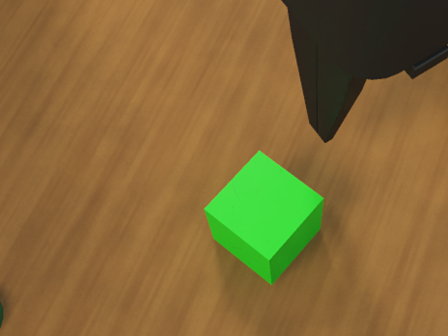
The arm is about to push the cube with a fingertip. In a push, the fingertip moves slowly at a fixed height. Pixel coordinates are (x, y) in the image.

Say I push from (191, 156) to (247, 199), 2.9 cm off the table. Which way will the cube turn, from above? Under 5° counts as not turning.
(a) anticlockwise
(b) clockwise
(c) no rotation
c
